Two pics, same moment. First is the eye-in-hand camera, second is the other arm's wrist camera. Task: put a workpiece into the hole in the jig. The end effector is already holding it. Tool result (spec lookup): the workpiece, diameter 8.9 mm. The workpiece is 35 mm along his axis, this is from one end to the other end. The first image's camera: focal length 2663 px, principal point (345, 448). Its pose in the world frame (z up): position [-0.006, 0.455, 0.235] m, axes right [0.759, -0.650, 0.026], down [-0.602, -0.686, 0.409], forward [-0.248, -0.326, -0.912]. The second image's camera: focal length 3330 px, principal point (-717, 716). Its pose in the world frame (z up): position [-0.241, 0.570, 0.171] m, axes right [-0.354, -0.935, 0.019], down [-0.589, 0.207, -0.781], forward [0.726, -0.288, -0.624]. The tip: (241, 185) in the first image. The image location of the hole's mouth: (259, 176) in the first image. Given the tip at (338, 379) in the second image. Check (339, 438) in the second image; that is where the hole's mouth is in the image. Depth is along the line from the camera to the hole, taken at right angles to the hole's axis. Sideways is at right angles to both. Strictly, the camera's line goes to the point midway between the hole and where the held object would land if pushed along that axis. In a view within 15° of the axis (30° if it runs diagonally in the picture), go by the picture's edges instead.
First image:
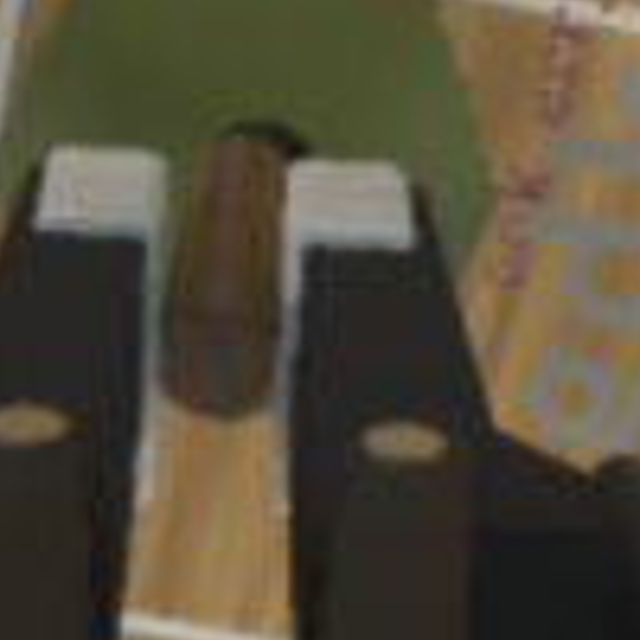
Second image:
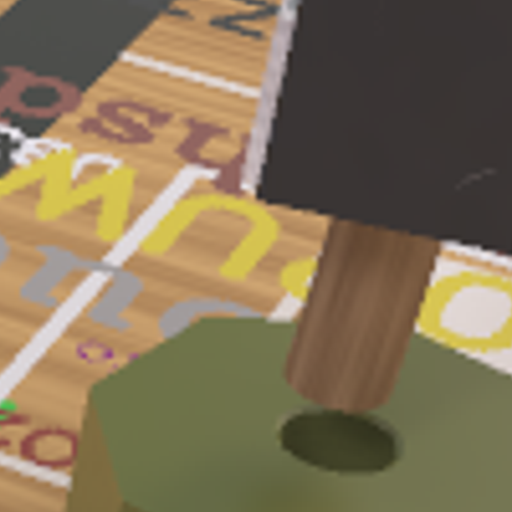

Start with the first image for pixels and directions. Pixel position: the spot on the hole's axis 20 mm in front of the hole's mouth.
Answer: (258, 255)
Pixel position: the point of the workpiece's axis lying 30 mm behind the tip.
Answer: (219, 335)
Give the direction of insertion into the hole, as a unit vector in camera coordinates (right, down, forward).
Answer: [-0.03, -0.41, 0.91]
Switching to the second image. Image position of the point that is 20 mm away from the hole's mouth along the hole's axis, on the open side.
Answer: (393, 231)
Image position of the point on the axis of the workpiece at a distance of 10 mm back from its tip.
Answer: (371, 279)
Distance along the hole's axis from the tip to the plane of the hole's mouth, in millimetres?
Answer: 6 mm
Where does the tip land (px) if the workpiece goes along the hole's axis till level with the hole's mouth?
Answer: (321, 444)
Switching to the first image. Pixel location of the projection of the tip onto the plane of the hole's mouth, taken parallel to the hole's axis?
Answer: (241, 161)
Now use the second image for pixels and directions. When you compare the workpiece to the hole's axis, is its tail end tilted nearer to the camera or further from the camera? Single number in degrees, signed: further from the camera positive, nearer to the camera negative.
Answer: -2
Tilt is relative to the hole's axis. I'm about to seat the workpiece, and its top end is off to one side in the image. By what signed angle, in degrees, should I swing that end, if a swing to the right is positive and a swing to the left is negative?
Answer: -3°
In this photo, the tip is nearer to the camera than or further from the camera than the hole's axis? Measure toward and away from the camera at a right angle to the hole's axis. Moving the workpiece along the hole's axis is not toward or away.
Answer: nearer
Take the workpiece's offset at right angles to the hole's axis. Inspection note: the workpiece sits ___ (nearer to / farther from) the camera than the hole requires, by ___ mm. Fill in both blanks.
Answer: Nearer to, 2 mm
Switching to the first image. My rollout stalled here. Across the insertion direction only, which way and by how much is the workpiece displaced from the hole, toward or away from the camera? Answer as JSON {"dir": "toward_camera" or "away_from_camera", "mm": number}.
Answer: {"dir": "toward_camera", "mm": 1}
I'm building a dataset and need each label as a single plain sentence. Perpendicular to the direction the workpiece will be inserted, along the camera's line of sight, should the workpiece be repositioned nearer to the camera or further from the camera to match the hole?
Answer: It should be repositioned further from the camera.
